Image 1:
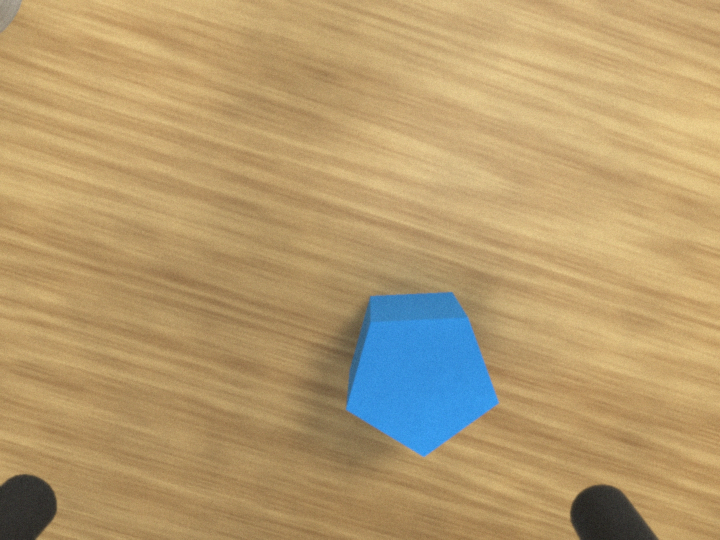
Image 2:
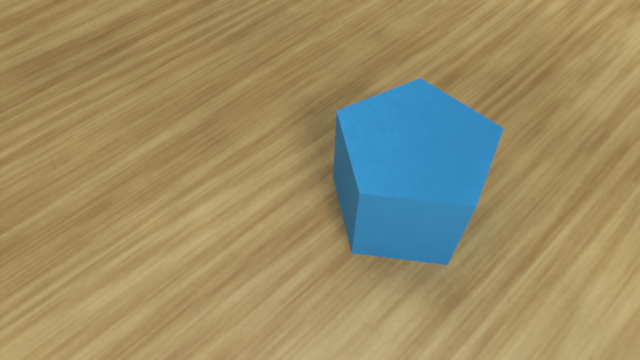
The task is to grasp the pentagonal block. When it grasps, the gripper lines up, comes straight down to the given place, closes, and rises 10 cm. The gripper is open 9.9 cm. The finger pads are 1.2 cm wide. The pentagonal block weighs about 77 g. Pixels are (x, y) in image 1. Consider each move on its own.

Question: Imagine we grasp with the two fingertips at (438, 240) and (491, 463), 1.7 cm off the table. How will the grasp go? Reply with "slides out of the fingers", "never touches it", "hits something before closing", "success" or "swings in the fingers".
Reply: success

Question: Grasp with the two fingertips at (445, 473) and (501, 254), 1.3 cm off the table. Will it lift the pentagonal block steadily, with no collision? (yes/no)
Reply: no

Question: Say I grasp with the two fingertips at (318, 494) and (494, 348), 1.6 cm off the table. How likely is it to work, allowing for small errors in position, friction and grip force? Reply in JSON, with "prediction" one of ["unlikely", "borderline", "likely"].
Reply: {"prediction": "unlikely"}

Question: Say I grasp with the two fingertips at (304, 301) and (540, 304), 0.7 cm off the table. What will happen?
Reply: It's held firmly, and lifts cleanly.

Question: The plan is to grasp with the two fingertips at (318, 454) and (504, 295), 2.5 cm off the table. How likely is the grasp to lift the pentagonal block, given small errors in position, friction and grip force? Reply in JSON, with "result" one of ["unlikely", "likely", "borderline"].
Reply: {"result": "likely"}

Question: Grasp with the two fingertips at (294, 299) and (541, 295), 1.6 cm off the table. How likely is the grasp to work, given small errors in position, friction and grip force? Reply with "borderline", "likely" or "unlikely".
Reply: borderline

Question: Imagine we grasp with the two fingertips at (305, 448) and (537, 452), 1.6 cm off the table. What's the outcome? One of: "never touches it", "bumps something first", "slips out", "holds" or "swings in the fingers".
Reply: never touches it

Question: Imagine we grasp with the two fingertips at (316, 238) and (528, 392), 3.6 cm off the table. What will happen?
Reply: A finger catches its edge, and pushes it aside.
